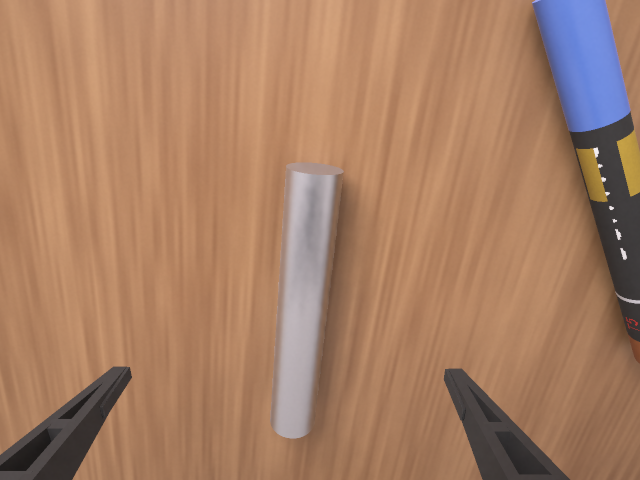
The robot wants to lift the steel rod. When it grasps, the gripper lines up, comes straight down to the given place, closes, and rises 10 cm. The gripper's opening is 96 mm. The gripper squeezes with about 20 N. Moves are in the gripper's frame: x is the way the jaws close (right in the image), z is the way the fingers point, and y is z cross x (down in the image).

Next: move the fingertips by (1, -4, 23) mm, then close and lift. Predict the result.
It slips out of the fingers as they lift.

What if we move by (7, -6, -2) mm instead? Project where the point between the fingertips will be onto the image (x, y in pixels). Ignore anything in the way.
(309, 362)

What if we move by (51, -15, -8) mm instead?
(468, 348)

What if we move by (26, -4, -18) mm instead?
(379, 408)

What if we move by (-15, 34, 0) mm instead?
(245, 452)

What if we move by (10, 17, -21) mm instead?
(319, 474)

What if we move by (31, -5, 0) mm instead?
(388, 359)

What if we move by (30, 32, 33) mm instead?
(369, 382)
